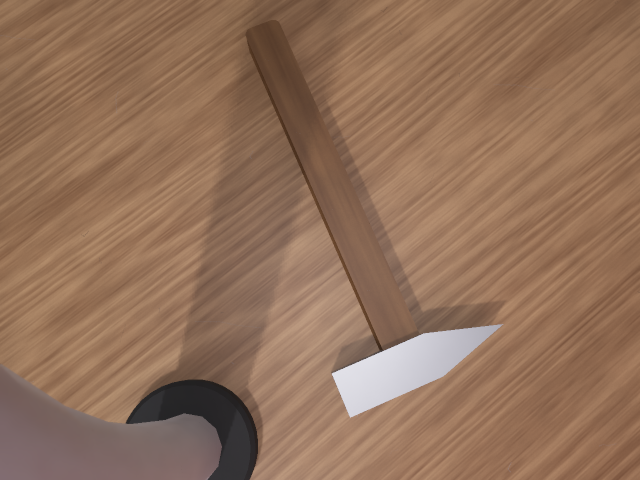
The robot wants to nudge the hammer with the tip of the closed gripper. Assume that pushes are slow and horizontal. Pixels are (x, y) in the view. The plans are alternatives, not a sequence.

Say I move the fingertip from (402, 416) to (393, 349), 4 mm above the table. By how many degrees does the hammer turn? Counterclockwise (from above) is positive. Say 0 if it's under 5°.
0

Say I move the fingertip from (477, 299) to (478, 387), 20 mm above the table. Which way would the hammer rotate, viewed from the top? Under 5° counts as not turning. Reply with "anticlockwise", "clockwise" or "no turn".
clockwise

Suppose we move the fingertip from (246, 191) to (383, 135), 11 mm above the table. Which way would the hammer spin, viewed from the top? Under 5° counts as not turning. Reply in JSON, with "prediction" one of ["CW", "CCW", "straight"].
{"prediction": "CW"}

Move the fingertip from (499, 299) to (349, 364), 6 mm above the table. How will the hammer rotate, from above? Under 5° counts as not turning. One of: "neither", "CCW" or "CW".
neither

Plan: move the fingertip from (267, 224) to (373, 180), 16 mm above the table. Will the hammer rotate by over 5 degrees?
Yes

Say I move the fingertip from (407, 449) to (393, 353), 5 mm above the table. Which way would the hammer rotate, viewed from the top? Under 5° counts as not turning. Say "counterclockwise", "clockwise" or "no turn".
no turn

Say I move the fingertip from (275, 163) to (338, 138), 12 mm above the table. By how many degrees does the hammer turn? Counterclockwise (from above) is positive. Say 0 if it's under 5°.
-13

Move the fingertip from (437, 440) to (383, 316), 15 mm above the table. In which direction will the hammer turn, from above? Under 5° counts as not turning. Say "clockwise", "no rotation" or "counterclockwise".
no rotation

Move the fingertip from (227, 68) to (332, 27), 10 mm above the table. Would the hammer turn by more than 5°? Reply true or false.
true
